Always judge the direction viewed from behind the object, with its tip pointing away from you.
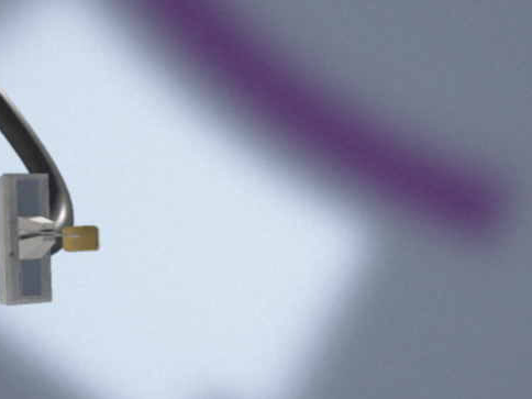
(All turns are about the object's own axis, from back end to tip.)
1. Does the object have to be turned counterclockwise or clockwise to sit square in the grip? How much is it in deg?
10.0° clockwise

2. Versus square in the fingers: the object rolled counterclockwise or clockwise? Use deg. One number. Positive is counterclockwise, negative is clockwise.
+10.0
